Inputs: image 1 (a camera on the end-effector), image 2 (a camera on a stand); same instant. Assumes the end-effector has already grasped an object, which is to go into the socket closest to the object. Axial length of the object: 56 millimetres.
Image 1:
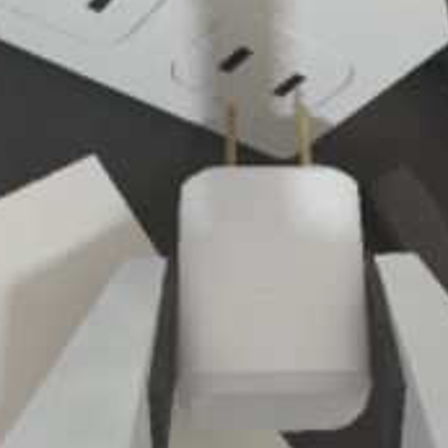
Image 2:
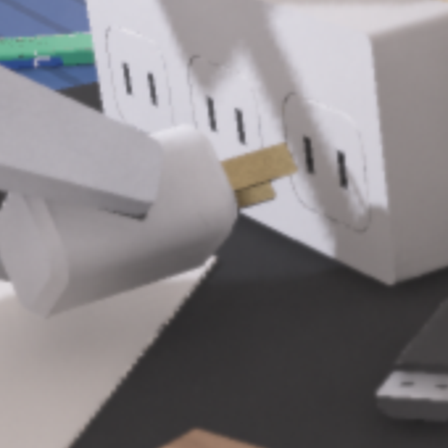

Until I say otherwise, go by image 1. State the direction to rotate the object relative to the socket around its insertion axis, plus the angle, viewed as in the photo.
clockwise, 37°
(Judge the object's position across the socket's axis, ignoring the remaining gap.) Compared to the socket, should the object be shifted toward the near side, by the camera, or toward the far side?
Toward the far side, 0.9 mm.
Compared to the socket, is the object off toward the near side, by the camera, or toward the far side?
Toward the near side, 0.9 mm.
